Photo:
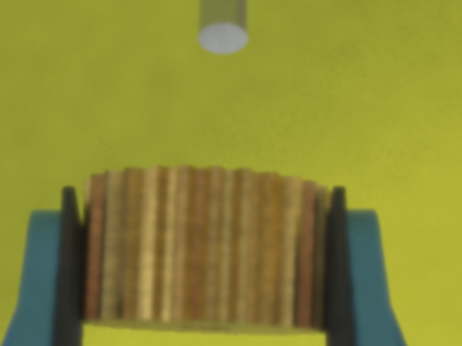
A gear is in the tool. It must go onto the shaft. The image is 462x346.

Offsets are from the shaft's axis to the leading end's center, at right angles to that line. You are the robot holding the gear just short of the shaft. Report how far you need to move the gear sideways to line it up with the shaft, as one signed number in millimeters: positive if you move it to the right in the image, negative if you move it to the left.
+1.7 mm
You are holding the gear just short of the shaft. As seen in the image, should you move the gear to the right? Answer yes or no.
Yes
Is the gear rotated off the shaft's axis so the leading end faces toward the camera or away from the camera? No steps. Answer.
toward
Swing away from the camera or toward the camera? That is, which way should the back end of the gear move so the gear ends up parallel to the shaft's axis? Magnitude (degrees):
toward, 19.9°
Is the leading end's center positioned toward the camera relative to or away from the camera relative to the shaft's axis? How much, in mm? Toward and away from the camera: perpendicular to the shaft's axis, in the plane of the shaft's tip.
toward, 0.1 mm
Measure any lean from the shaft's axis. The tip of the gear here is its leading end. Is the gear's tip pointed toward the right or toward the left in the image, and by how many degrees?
Toward the right, 1.8°
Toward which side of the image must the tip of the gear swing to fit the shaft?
Left
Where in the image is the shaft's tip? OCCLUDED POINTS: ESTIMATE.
(223, 38)
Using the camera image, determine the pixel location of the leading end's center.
(207, 188)
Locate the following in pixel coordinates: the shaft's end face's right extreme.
(247, 38)
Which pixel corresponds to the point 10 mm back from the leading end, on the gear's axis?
(204, 272)
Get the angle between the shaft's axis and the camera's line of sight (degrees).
53.0°
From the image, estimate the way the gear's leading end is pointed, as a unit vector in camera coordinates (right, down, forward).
[0.04, -1.00, 0.09]
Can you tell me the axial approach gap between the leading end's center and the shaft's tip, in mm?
22.1 mm
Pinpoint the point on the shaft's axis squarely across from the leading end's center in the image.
(221, 189)
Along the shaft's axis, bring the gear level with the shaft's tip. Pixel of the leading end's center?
(209, 38)
